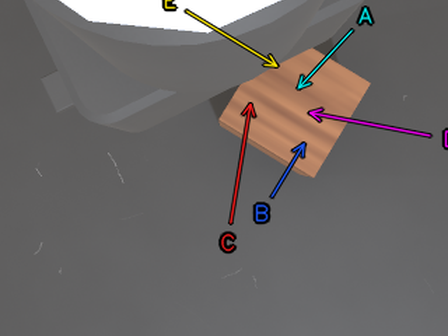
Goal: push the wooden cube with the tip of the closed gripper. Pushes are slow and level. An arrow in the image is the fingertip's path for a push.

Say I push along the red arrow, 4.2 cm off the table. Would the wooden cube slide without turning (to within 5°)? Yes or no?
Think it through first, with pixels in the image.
The push goes from (230, 223) to (250, 104).
In the image, it goes mostly up.
The center of mass is at (288, 106). Projected to the push's height, it's at (293, 102).
The push's line passes left of the center of mass.
Pushing up, left of the center of mass, turns it clockwise.
Answer: No
